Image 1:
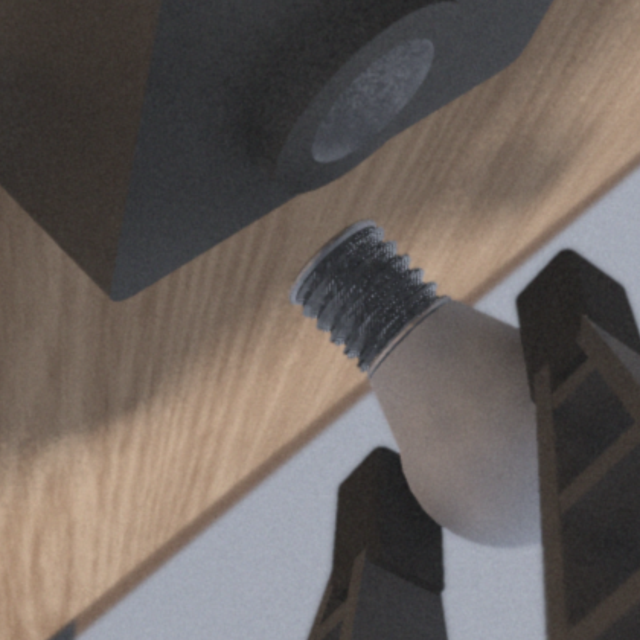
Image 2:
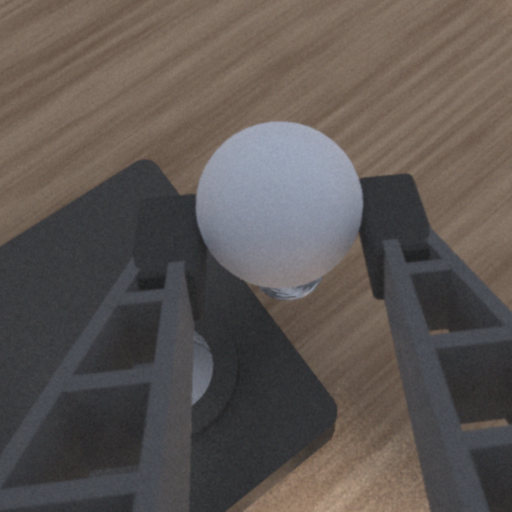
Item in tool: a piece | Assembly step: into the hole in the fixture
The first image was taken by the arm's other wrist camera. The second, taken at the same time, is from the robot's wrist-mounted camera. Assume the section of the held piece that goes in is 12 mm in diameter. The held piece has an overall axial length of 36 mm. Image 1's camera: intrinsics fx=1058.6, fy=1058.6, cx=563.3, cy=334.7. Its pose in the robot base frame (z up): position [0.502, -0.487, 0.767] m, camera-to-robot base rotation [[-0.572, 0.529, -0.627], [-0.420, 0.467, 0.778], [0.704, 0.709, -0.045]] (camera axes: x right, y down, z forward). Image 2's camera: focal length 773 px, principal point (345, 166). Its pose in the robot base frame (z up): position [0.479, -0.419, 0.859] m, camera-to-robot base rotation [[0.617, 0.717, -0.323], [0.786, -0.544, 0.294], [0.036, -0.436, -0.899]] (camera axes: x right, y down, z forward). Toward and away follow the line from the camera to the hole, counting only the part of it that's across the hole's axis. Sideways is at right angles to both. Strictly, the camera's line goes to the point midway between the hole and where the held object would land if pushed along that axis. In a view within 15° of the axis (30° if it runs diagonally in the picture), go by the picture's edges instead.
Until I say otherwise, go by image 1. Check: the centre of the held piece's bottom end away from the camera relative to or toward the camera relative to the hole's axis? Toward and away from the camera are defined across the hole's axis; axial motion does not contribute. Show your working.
Image 1: leading end at (330, 258), hole at (374, 102)
Image 2: leading end at (287, 266), hole at (168, 368)
Let g be the gap along the axis, d the offset away from image 1's camera, and s the offset to the right in image 1
s ≈ -12.8 mm
In image 1 it looks 7.6 mm out along the axis: 0.95 g + 0.31 d + 0.02 s = 7.6
In image 2 it looks 23.9 mm across the axis (right is positive): 0.86 d - 0.51 s = 23.9
Solving: g = 1.7 mm, d = 20.2 mm
Final answer: Away
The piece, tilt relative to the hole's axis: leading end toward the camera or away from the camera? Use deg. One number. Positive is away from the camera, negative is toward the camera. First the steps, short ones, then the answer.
If it were straight, the piece would be seen about 76° from end-on
It's seen about 76° from end-on
Its tail end leans 76 - 76 = 0°
Final answer: 0
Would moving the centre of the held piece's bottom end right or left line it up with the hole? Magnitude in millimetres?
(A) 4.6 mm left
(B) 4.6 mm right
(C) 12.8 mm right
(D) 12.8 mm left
C
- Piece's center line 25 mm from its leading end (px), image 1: (505, 434)
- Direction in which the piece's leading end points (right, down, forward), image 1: [-0.71, -0.70, 0.05]
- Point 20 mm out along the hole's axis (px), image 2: (142, 337)
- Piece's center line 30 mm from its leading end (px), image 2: (278, 190)
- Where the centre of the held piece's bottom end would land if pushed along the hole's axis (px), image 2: (287, 269)
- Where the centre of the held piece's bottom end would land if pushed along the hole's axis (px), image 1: (318, 246)
